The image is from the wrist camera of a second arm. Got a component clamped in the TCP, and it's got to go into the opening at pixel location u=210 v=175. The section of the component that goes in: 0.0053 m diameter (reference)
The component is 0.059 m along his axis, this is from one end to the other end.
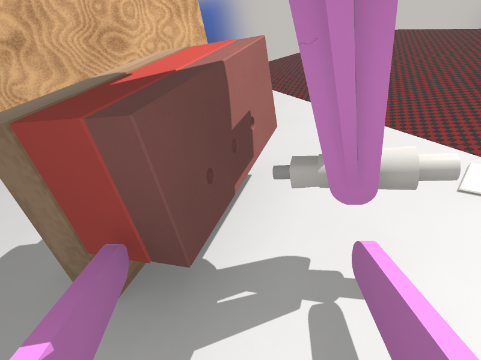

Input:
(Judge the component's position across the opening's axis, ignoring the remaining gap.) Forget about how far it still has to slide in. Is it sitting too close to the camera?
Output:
No

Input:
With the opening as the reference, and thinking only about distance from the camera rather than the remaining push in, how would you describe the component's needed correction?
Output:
Closer to the camera

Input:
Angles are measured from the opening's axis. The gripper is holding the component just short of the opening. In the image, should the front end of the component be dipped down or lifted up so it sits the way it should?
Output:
up

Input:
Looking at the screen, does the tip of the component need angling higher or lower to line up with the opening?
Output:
Higher

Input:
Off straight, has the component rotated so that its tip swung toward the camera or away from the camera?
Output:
Toward the camera

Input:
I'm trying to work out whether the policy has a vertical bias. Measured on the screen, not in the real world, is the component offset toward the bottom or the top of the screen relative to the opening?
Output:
Top

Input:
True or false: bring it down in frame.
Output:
True
